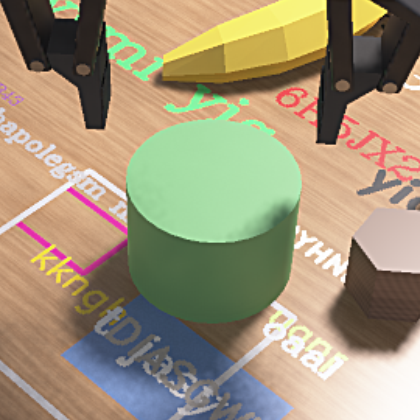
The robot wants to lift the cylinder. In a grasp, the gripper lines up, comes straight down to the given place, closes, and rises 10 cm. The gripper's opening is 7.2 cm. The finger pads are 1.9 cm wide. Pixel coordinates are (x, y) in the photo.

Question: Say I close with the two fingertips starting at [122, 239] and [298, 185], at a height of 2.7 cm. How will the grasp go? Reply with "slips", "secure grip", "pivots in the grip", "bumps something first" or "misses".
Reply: secure grip
